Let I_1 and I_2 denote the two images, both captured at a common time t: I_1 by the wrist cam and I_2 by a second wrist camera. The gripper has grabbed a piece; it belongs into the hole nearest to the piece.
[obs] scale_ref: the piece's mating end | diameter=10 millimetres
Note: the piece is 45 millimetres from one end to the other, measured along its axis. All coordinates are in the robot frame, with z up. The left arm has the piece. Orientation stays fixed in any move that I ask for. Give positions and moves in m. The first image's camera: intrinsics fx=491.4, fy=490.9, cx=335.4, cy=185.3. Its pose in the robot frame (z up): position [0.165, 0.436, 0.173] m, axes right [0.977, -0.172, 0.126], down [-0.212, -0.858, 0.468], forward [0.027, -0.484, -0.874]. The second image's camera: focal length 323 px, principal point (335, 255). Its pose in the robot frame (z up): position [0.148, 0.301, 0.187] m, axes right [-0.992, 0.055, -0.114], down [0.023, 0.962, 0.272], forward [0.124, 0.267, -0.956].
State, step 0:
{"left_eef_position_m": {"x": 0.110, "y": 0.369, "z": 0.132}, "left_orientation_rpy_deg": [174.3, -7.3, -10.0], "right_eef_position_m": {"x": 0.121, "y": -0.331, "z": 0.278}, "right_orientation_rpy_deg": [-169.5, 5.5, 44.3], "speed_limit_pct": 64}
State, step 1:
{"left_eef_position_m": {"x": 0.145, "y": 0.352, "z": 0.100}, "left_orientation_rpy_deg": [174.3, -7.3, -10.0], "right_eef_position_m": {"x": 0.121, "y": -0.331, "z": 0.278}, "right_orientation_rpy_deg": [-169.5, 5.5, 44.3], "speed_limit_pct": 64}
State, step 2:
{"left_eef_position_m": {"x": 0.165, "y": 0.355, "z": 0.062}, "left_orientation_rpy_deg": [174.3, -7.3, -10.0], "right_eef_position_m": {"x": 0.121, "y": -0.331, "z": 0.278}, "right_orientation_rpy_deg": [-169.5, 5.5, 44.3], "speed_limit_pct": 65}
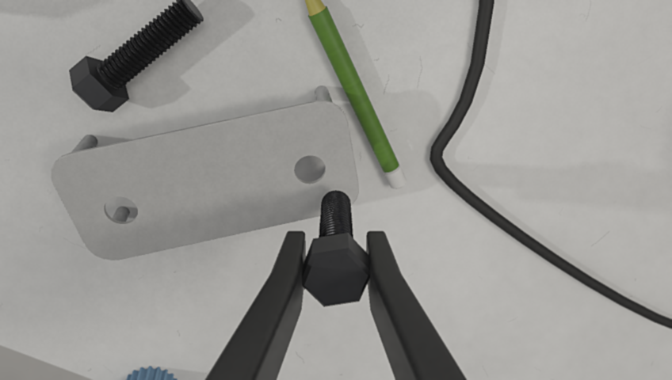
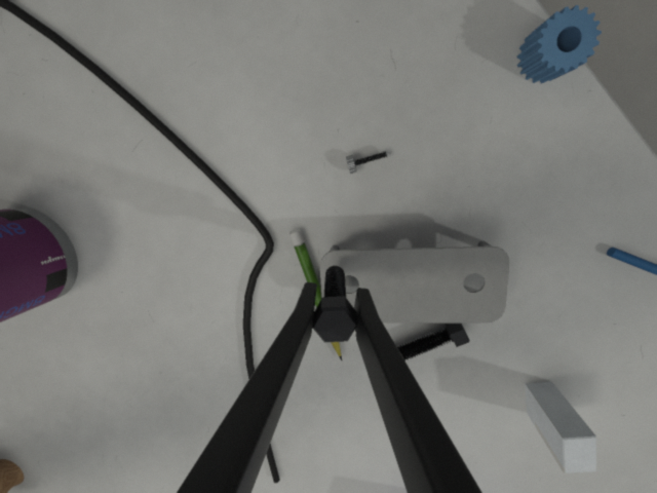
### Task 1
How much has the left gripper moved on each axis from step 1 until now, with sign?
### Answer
{"x": 0.020, "y": 0.003, "z": -0.038}
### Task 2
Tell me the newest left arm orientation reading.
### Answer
[174.3, -7.3, -10.0]
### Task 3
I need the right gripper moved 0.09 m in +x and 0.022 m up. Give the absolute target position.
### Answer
{"x": 0.211, "y": -0.331, "z": 0.300}
